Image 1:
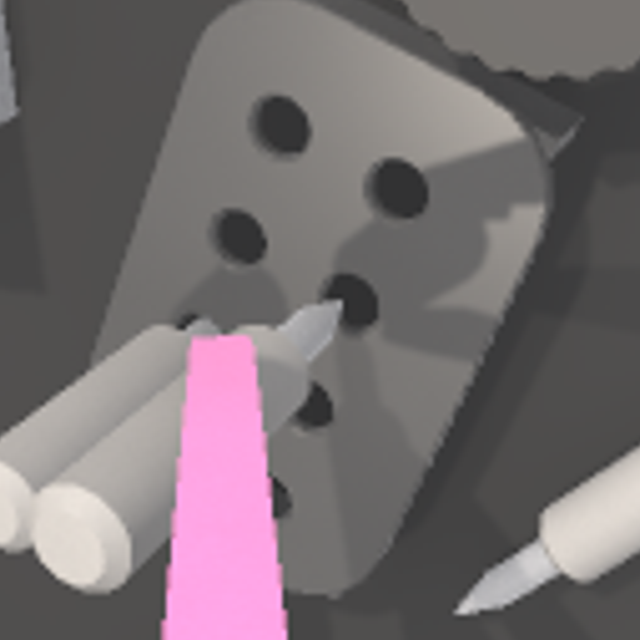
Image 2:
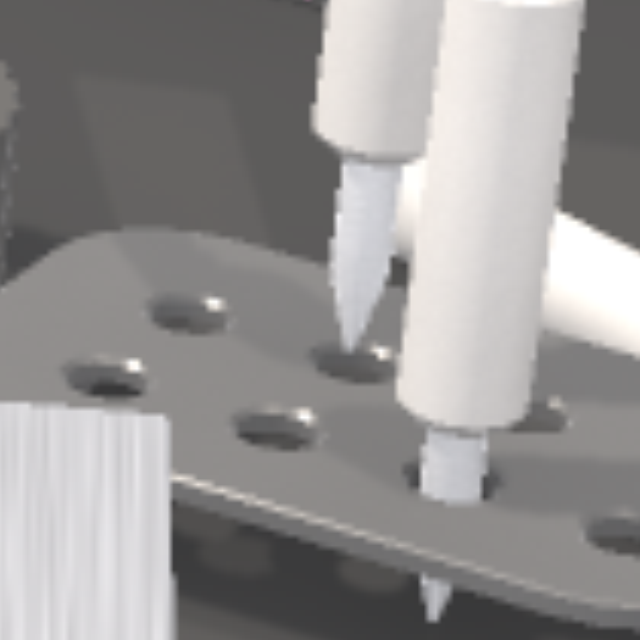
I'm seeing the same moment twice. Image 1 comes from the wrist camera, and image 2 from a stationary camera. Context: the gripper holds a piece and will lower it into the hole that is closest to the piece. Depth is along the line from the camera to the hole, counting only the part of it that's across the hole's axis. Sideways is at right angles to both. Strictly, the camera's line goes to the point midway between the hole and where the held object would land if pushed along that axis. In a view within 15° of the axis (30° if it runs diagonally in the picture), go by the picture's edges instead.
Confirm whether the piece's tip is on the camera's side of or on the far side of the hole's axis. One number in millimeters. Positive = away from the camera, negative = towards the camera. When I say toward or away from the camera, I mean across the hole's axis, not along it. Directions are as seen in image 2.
-0.7
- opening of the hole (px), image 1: [348, 304]
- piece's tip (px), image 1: [340, 302]
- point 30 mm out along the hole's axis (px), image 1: [251, 394]
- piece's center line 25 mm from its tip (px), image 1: [258, 377]
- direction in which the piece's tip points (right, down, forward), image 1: [0.46, -0.36, 0.81]
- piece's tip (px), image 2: [349, 349]
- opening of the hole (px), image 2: [355, 362]
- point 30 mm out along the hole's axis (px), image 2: [390, 80]
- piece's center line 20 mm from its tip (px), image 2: [373, 163]
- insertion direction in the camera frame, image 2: [-0.11, 0.88, 0.46]
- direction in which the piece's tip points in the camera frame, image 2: [-0.11, 0.88, 0.46]
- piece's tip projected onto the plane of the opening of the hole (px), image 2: [347, 364]
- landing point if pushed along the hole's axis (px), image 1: [344, 298]
